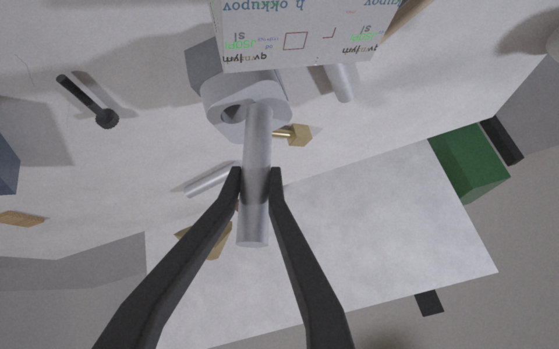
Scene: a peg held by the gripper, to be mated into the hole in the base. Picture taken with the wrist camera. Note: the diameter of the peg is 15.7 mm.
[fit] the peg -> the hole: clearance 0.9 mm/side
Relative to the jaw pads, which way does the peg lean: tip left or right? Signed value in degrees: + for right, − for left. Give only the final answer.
0
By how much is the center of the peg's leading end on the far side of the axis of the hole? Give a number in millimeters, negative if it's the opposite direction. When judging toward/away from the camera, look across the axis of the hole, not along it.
-1.5
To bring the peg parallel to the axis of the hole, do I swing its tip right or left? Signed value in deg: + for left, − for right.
19
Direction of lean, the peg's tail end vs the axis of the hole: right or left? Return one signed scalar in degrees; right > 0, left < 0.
-19
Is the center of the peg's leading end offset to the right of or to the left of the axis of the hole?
Right
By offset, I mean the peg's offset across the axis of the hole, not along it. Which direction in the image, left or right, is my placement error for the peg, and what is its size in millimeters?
Right, 14.4 mm
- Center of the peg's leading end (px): [259, 111]
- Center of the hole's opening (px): [235, 114]
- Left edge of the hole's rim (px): [221, 119]
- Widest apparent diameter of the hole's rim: 29 px
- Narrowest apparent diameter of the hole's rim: 18 px
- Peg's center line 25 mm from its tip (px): [257, 148]
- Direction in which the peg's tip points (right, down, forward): [0.02, -0.91, 0.41]
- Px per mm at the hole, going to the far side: 1.1
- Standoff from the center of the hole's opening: 4.5 mm
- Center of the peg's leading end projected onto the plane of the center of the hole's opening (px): [257, 105]
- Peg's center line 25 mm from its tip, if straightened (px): [272, 145]
